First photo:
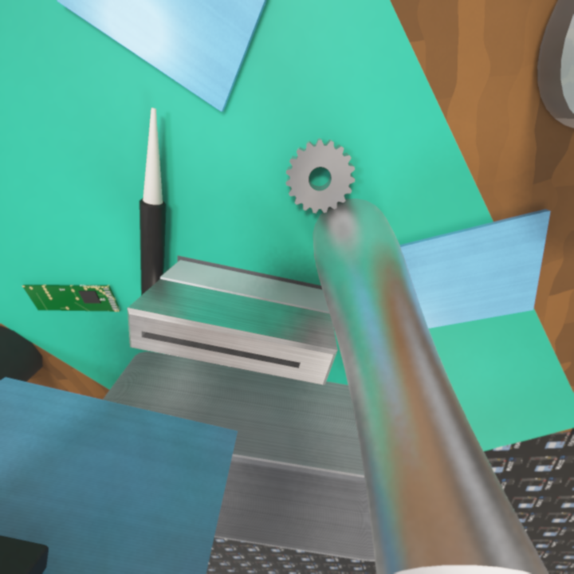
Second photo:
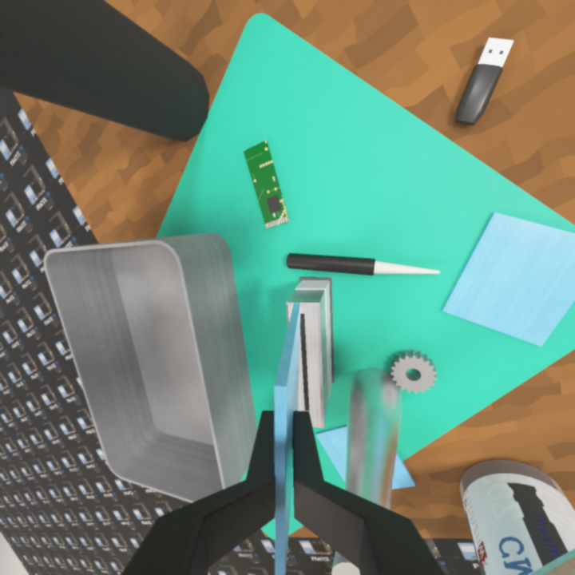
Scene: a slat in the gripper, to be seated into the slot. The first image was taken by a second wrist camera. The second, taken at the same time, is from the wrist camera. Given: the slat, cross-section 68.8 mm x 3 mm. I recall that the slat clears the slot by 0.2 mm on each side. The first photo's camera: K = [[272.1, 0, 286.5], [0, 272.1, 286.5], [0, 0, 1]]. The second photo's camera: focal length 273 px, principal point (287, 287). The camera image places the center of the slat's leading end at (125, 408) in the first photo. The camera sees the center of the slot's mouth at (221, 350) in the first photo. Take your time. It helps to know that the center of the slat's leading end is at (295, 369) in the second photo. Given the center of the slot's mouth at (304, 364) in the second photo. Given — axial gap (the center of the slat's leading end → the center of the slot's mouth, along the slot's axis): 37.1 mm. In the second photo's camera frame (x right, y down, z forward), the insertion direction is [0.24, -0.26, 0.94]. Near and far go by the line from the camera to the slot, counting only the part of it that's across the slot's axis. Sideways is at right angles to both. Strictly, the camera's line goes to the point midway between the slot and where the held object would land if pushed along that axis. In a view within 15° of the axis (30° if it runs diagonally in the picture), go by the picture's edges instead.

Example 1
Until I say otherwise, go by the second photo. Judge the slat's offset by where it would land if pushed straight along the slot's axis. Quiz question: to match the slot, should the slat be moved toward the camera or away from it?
Away from it

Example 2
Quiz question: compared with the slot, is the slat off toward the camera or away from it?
Toward it

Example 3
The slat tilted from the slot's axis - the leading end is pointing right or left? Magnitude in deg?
Left, 8°

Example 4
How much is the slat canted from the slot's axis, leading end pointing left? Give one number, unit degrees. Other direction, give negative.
8

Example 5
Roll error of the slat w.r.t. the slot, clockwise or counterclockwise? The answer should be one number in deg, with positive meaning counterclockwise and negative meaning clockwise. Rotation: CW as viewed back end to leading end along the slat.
-4
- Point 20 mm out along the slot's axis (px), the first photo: (206, 385)
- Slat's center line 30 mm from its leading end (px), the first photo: (37, 521)
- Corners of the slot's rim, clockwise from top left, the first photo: (141, 331), (300, 362), (298, 368), (141, 337)
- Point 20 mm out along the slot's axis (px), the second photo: (298, 382)
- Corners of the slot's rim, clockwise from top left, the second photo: (299, 313), (304, 313), (309, 410), (304, 410)
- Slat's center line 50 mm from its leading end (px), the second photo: (284, 458)
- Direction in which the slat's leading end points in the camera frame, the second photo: [0.10, -0.28, 0.96]
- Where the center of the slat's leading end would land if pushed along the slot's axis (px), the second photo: (308, 336)
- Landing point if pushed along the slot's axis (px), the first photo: (176, 335)
